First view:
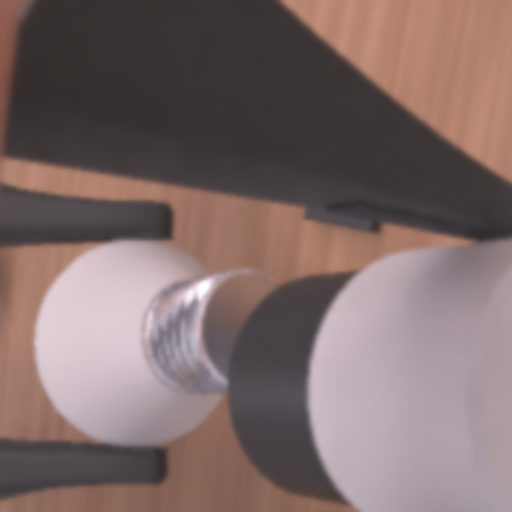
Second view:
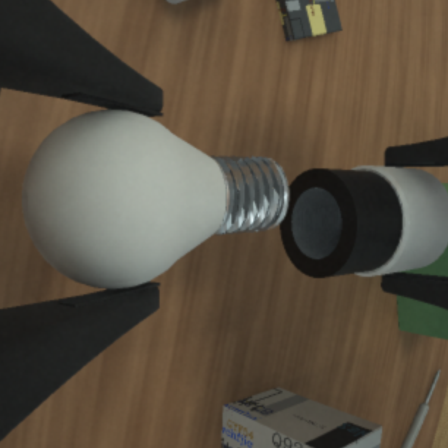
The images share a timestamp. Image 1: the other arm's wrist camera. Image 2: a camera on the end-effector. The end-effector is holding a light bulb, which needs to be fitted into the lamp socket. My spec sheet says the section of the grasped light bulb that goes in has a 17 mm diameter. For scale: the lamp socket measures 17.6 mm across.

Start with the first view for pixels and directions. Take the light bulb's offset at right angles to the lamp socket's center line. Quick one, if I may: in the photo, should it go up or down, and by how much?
Down, 7.1 mm

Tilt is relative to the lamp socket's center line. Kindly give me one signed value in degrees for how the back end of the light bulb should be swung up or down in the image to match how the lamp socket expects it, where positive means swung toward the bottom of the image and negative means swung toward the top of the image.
-2.2°
